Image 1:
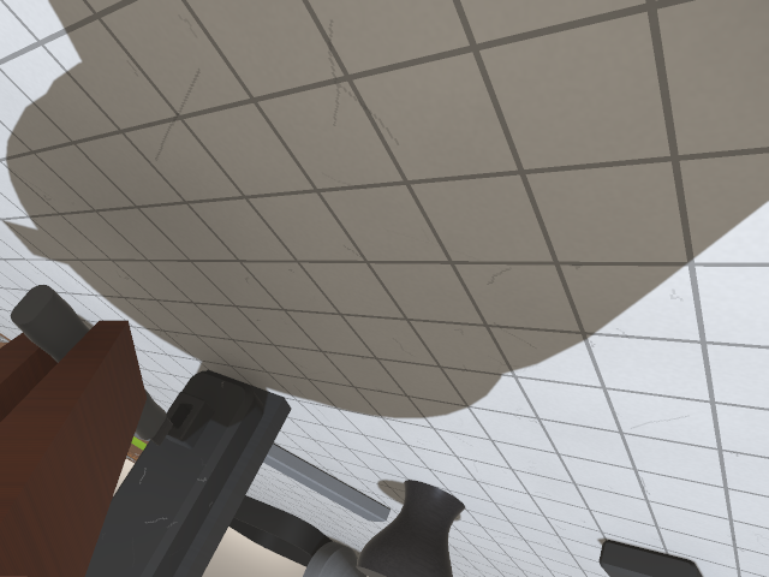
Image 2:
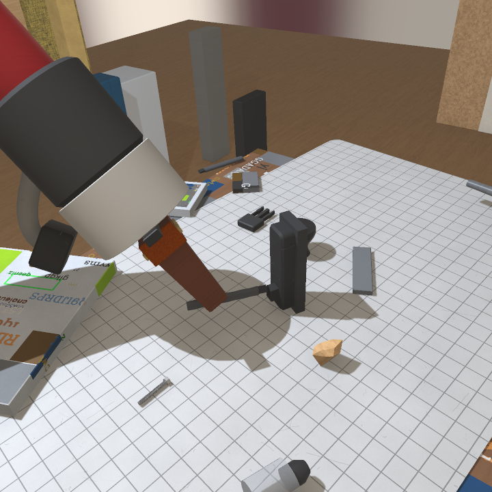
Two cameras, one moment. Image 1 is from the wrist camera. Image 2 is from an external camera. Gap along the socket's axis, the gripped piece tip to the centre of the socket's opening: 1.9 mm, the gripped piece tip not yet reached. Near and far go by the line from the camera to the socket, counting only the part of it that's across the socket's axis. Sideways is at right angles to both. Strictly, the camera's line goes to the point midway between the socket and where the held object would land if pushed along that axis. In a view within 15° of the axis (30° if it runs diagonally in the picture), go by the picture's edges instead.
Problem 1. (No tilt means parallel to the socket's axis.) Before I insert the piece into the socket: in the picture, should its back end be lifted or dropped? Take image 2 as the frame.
Dropped

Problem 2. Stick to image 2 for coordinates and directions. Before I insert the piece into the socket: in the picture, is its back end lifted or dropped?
Lifted

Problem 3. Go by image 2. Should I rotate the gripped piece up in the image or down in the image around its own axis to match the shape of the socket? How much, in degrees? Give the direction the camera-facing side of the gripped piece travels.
down, 0.5 deg

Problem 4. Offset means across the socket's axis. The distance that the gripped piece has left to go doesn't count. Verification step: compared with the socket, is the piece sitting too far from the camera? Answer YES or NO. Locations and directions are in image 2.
NO

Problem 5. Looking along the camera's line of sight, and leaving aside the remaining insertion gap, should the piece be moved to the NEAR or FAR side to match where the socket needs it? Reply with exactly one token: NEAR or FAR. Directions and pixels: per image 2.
FAR

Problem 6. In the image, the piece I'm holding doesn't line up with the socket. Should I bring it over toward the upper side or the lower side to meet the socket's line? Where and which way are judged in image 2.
lower

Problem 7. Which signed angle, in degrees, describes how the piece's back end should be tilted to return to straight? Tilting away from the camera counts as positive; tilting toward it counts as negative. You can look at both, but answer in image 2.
-6.3°

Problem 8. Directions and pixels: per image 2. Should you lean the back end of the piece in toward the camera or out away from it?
toward
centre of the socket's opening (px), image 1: (180, 414)
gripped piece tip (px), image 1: (161, 433)
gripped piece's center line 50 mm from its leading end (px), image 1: (61, 333)
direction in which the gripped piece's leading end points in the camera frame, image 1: [0.00, 0.53, 0.85]
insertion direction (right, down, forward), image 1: [0.14, 0.58, 0.80]
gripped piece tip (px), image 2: (266, 288)
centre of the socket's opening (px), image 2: (268, 293)
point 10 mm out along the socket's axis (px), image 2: (256, 297)
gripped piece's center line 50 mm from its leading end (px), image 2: (199, 303)
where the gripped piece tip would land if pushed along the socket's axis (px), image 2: (268, 287)
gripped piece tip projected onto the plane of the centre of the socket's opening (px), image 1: (165, 436)
